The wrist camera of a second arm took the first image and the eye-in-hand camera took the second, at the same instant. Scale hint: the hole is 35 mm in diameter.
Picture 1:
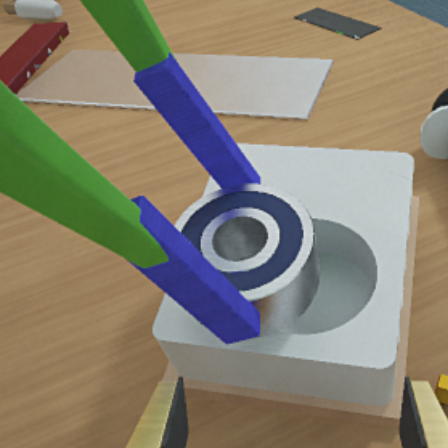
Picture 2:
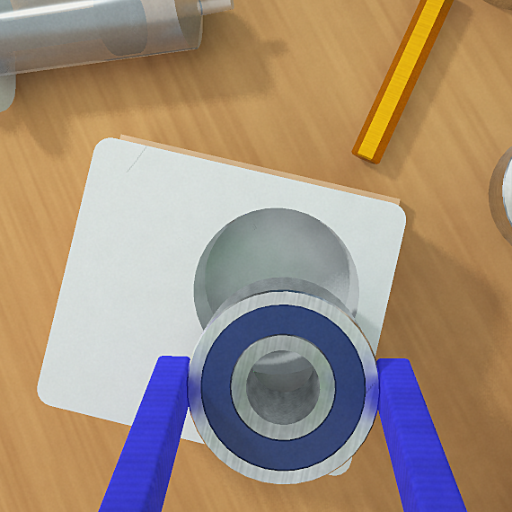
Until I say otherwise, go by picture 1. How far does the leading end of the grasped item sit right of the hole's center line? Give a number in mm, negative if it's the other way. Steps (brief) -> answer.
Leading end at [251, 276], hole at [307, 272]
Gap along the axis ≈ 2.5 mm
Pushed straight in, it lands at [253, 282]
Its miss has a component of 55.1 px left
Scale that way ≈ 3.99 px/mm
Offset = 55.1 / 3.99 = 13.8 mm
Final answer: -13.8
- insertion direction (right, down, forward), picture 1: [0.11, 0.63, 0.77]
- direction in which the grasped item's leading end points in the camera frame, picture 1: [0.11, 0.63, 0.77]
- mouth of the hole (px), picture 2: [276, 290]
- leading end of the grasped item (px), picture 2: [283, 360]
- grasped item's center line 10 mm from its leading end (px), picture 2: [283, 376]
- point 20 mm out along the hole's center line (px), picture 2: [274, 310]
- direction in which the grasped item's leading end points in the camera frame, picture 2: [0.02, 0.02, 1.00]
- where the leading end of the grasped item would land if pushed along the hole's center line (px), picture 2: [283, 356]
